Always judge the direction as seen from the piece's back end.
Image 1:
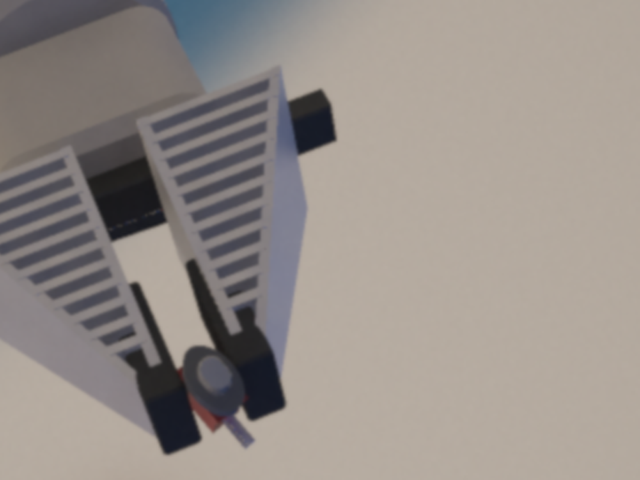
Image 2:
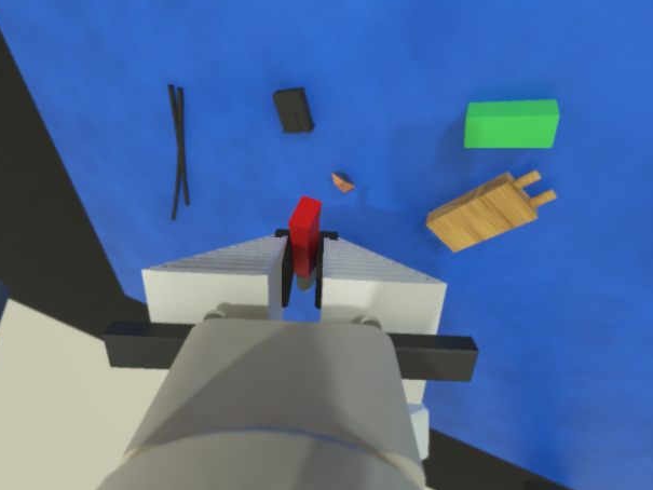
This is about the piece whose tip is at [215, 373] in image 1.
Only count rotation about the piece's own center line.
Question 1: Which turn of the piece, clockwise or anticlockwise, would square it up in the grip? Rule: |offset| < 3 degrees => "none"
anticlockwise
